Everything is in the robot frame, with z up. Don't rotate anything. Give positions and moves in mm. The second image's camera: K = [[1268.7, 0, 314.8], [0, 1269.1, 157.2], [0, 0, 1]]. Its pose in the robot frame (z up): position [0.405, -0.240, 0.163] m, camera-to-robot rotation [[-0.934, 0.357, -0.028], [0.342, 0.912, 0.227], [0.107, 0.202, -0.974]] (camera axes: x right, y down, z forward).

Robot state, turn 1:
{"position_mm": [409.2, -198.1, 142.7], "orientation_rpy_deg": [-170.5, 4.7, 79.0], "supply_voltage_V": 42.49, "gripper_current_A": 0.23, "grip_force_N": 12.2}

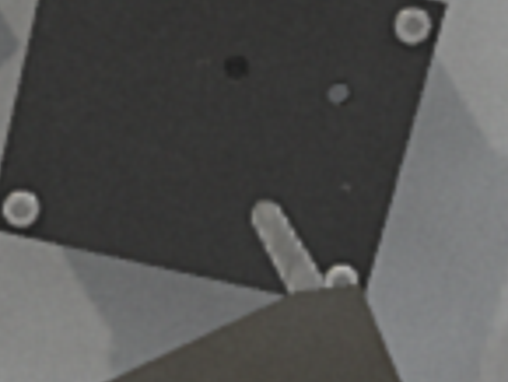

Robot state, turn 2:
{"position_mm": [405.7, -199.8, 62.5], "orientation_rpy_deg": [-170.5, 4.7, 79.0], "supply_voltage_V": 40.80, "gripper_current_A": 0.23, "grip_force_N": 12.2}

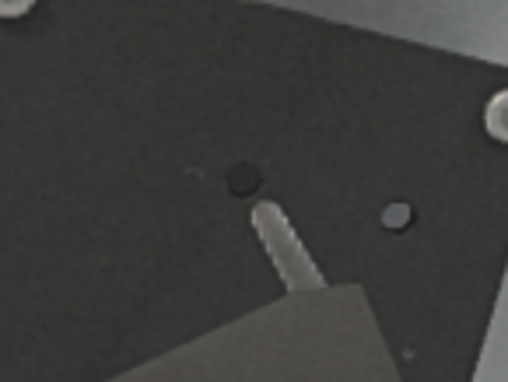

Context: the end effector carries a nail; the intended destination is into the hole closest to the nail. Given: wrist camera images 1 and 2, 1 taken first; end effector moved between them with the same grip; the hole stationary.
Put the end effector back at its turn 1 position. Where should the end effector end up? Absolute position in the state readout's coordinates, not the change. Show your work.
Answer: Now at [405.7, -199.8, 62.5]
Move by [3.5, 1.7, 80.2]
x: 405.7 + 3.5 = 409.2
y: -199.8 + 1.7 = -198.1
z: 62.5 + 80.2 = 142.7
So: [409.2, -198.1, 142.7]
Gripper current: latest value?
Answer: 0.23 A
